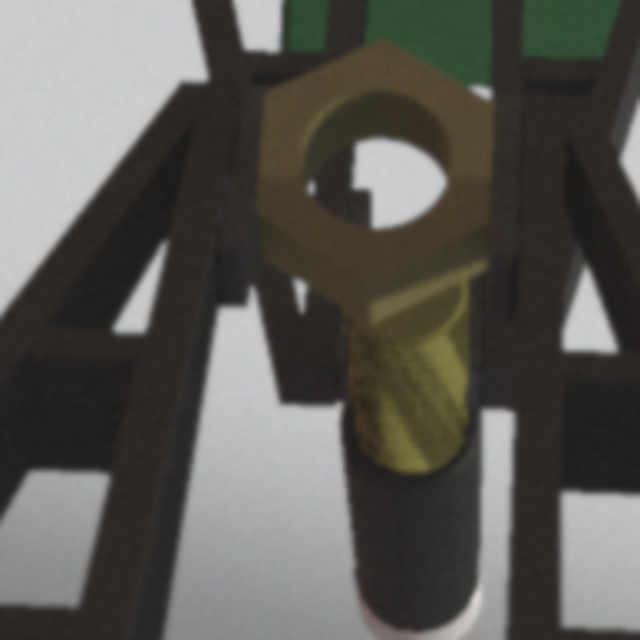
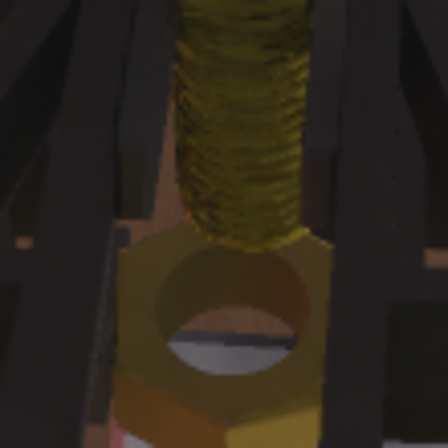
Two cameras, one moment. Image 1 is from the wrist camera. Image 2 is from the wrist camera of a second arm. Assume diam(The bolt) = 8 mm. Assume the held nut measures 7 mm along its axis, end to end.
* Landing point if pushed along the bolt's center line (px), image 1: x=383, y=284
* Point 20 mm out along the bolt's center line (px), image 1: x=399, y=150
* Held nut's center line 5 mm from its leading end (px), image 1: x=376, y=171
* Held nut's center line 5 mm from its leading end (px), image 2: x=234, y=354
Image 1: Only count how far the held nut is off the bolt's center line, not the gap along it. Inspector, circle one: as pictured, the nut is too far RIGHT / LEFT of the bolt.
Left
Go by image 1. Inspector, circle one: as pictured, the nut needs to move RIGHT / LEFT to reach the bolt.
Right
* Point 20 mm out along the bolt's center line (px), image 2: x=258, y=381
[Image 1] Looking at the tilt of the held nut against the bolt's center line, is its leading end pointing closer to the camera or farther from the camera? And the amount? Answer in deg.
0°
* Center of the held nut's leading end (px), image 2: x=232, y=308
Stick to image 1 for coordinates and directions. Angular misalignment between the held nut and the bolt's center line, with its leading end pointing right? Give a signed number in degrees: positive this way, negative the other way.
0
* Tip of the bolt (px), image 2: x=253, y=188
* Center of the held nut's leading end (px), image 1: x=378, y=206
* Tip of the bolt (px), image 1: x=405, y=284
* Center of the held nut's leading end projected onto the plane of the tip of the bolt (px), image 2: x=228, y=186
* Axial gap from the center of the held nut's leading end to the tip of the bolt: 12.2 mm
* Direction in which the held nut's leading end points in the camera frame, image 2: [0.03, -0.56, -0.82]
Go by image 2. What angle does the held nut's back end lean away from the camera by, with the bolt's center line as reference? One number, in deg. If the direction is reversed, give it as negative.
0
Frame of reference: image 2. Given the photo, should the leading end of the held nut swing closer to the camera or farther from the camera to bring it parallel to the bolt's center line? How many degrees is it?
0°
